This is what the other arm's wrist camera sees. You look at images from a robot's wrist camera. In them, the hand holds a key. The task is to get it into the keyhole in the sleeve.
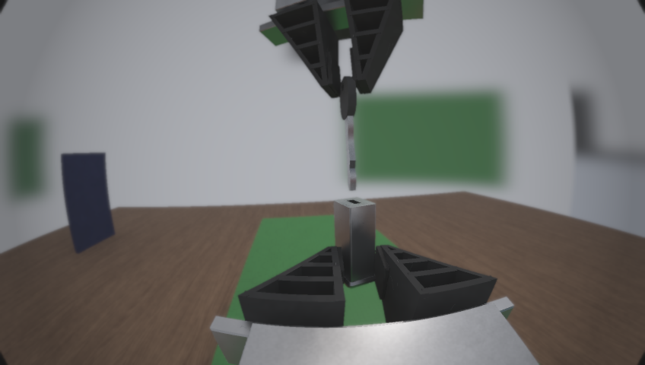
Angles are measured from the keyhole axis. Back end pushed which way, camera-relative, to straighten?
Toward the camera.
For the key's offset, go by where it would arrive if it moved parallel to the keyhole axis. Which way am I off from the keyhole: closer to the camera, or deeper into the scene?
Deeper into the scene.
